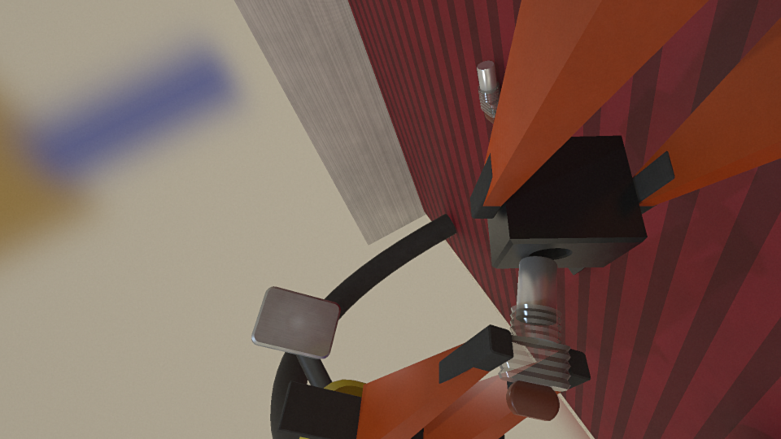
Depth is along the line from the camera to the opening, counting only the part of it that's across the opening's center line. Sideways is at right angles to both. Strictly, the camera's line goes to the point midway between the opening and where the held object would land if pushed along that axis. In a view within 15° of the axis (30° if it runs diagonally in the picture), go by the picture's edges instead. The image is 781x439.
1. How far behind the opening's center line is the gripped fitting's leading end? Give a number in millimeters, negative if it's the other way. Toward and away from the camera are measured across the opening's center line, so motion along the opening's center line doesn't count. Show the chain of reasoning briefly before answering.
Tip at [538, 263], opening at [550, 254]
Gap along the axis ≈ 1.6 mm
Pushed straight in, it lands at [537, 258]
Its miss has a component of 3.0 px away from the viewer
Scale that way ≈ 0.78 px/mm
Offset = 3.0 / 0.78 = 3.8 mm
So: +3.8
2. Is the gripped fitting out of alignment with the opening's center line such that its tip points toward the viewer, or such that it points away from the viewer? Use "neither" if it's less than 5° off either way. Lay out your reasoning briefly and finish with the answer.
If it were straight, the gripped fitting would be seen about 74° from end-on
It's seen about 67° from end-on
Its tail end leans 74 - 67 = 7° toward the viewer, so its tip points away from the viewer
So: Away
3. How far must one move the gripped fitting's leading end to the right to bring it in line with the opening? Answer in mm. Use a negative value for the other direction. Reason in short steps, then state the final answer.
Tip at [538, 263], opening at [550, 254]
Gap along the axis ≈ 1.6 mm
Pushed straight in, it lands at [537, 258]
Its miss has a component of 13.1 px to the left
Scale that way ≈ 2.92 px/mm
Offset = 13.1 / 2.92 = 4.5 mm
So: +4.5
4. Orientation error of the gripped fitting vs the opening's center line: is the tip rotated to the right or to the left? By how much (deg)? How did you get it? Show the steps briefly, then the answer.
Tip at [538, 263]
50 mm back along its center line: [531, 410]
If it were straight, that would be at [559, 413]
The difference has a component of 26.6 px to the left
At about 3.33 px/mm, that's 26.6 / 3.33 = 8.0 mm
Its tail end leans asin(8.0 / 50) = 9° that way, so its tip points to the right
So: Right, 9°
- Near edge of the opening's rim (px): [549, 249]
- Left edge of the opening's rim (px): [530, 256]
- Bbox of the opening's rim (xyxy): [530, 248, 570, 260]
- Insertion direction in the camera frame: [0.00, -0.92, 0.39]
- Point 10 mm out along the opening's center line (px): [554, 282]
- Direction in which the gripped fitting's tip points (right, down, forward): [0.20, -0.88, 0.43]
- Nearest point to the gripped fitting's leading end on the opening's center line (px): [550, 258]
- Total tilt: 12°
